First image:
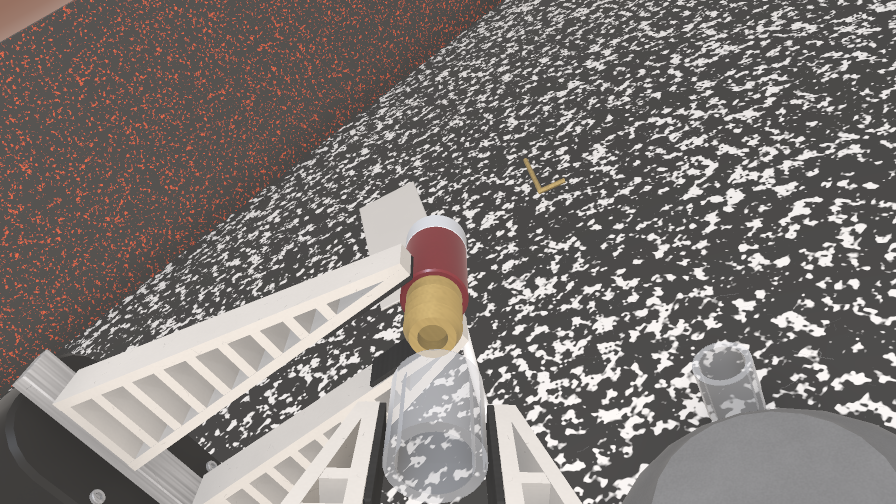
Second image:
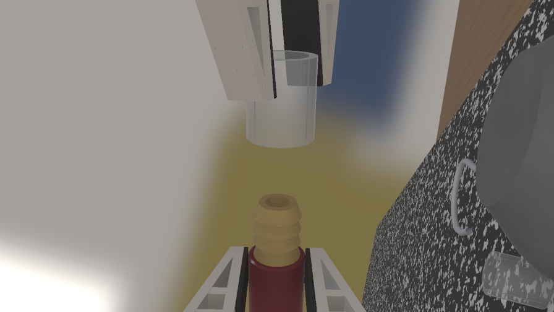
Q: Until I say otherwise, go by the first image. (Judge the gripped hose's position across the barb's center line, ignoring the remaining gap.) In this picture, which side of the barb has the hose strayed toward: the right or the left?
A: It has strayed toward the right.
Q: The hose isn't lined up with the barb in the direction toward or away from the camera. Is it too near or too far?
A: Too near
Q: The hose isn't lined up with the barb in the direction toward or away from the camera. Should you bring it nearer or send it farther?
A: Farther
